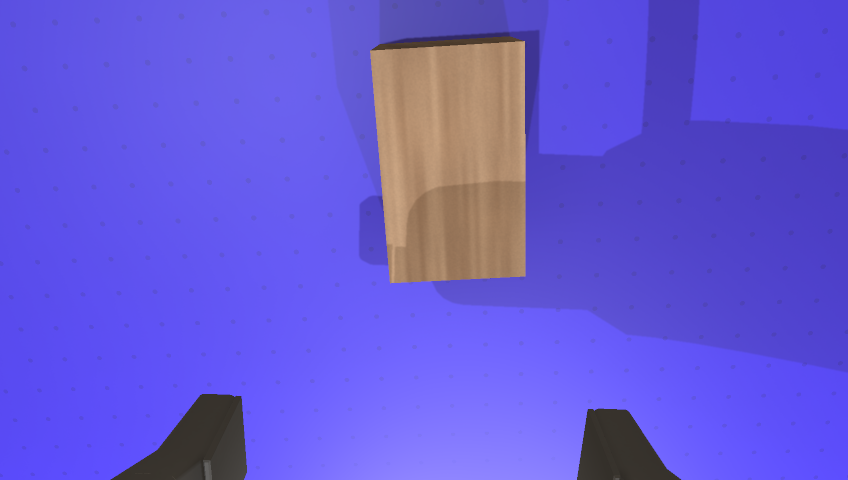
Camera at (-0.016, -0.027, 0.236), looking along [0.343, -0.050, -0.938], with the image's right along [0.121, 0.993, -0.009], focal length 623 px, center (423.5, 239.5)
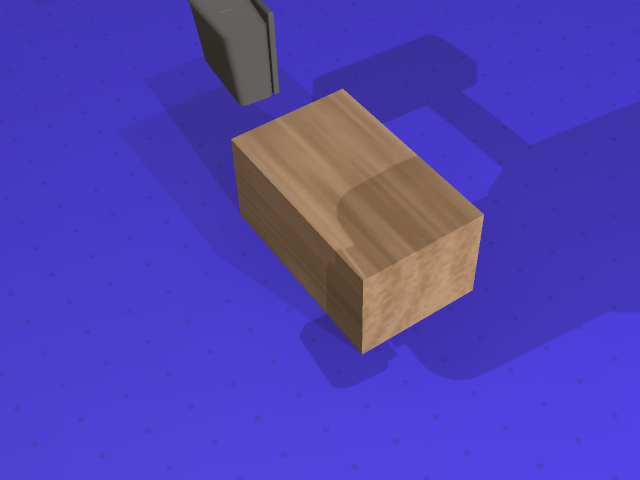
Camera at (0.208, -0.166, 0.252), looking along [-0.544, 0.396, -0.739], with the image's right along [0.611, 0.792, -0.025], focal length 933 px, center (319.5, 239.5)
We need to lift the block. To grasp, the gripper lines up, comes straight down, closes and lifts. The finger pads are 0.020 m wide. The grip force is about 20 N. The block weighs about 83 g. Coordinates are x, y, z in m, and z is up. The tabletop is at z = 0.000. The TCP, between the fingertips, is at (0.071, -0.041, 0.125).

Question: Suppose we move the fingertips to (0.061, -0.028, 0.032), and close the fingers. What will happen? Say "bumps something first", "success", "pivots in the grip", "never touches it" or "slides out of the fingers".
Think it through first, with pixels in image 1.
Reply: Open fingertips: (349, 237) and (558, 245)
Their height above the table: 0.032 m
Way in: clear.
The fingers overlap it by 0.005 m from their tips.
Width at the pads: 0.048 m
Once gripped, the pads press on it about 5° from head-on.
Weight: about 83 g
Center of mass: (450, 157), 0.027 m horizontally from the middle of where it's gripped
The pads can hold that.
Answer: success

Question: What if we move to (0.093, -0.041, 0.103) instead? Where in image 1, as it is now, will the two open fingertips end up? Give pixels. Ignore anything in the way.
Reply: (286, 451) and (565, 461)
